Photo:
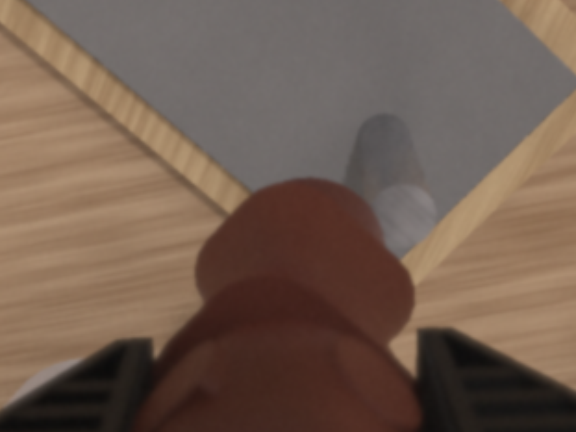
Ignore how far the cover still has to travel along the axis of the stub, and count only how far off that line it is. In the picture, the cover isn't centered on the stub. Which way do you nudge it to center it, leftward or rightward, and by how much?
Rightward, 13.2 mm

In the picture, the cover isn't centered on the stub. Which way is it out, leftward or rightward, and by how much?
Leftward, 13.2 mm

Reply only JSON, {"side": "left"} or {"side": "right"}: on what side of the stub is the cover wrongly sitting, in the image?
{"side": "left"}

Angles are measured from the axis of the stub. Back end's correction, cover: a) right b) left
a
